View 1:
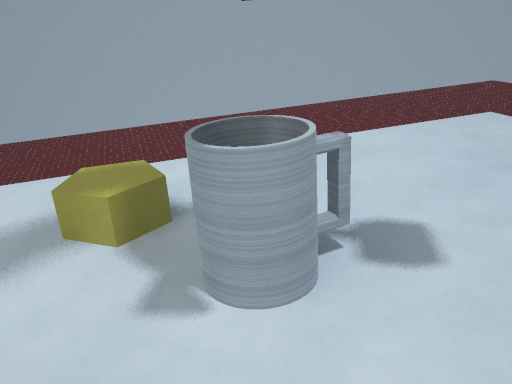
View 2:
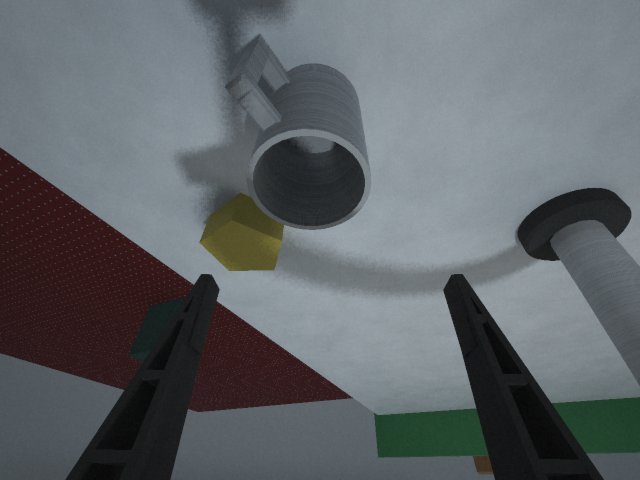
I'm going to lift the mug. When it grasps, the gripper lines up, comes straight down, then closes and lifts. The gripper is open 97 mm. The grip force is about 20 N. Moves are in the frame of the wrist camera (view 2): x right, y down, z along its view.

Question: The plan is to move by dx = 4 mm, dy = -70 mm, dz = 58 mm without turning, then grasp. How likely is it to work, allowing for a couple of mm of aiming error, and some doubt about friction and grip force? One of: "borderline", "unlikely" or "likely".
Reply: borderline

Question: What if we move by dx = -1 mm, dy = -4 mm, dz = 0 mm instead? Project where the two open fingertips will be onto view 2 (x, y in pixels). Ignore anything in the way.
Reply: [212, 271] and [443, 271]

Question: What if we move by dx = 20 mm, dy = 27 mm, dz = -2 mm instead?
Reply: [261, 347] and [498, 350]

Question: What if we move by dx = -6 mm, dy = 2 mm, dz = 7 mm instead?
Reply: [207, 285] and [425, 285]

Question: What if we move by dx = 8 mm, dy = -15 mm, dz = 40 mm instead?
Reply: [255, 245] and [429, 244]
